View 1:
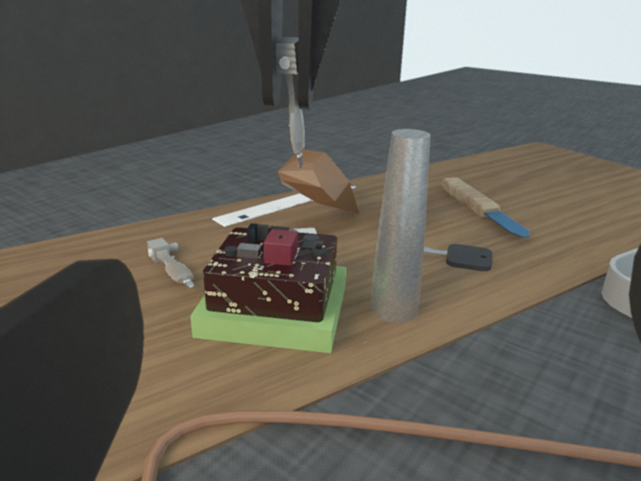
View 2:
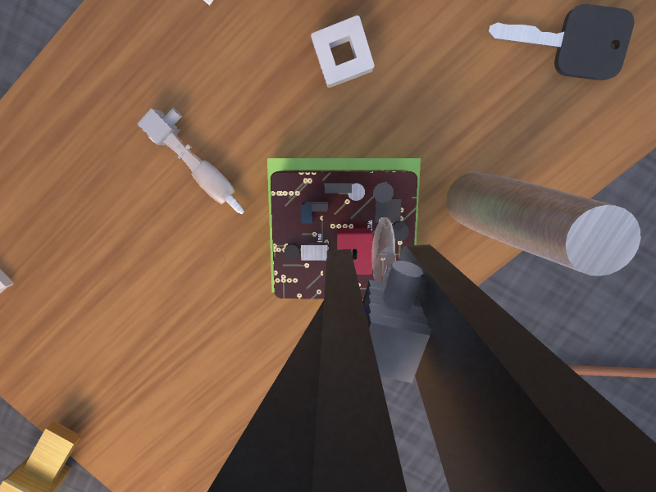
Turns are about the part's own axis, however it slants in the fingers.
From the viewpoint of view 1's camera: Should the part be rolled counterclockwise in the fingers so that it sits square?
Yes
